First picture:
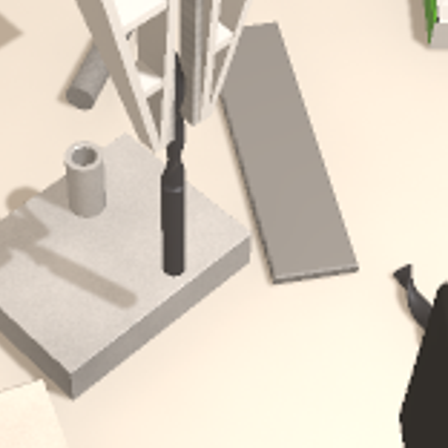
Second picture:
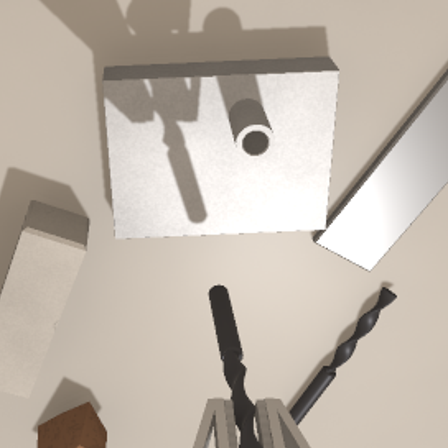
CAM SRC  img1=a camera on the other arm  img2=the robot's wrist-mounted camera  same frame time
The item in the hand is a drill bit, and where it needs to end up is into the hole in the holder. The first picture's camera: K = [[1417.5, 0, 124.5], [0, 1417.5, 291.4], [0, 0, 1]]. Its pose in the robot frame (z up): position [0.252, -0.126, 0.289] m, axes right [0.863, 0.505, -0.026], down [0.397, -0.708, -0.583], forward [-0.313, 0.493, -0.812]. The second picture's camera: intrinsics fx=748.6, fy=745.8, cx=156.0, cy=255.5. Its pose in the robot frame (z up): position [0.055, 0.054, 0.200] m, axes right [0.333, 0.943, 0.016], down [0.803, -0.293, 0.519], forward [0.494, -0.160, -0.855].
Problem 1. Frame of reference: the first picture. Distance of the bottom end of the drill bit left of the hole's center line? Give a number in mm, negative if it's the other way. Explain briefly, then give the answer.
Leading end at (174, 268), hole at (83, 155)
Gap along the axis ≈ 2.4 mm
Pushed straight in, it lands at (173, 275)
Its miss has a component of 85.2 px right
Scale that way ≈ 4.41 px/mm
Offset = 85.2 / 4.41 = 19.3 mm
Final answer: -19.3
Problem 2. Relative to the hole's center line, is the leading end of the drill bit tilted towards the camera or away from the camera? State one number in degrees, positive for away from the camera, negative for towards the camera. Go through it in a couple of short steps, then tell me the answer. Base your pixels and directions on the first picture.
If it were straight, the drill bit would be seen about 37° from end-on
It's seen about 39° from end-on
Its back end leans 39 - 37 = 2° away from the camera, so its leading end points towards the camera
Final answer: -2
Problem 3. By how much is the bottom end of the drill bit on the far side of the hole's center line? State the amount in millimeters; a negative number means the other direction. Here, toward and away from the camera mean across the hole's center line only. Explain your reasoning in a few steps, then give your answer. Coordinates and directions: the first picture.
The first picture: leading end at (174, 268), hole at (83, 155)
The second picture: leading end at (218, 292), hole at (255, 143)
Let g be the gap along the axis, d the offset away from the first picture's camera, and s the offset to the right in the first picture
s ≈ 19.3 mm
In the first picture it looks -25.9 mm out along the axis: 0.66 g + 0.75 d - 0.03 s = -25.9
In the second picture it looks 32.8 mm out along the axis: 0.41 g - 0.47 d + 0.78 s = 32.8
Solving: g = 2.3 mm, d = -35.8 mm
Final answer: -35.8
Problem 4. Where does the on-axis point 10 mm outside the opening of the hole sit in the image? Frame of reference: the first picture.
(81, 126)
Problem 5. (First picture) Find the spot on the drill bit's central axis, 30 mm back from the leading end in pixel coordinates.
(173, 174)
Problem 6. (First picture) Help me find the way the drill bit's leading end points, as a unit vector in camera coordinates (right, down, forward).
[0.03, 0.62, 0.78]
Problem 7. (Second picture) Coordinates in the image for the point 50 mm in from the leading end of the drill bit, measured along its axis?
(246, 425)
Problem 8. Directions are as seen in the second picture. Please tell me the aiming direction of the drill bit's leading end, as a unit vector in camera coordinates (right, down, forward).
[-0.04, -0.48, 0.87]
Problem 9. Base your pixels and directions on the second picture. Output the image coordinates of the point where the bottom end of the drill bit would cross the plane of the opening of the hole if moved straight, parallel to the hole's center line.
(217, 287)
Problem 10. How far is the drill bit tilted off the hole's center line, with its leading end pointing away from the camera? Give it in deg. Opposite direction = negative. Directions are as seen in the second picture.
2
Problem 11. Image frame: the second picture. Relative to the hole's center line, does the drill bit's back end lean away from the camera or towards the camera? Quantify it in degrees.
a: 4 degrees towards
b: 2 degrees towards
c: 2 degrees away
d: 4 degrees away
b
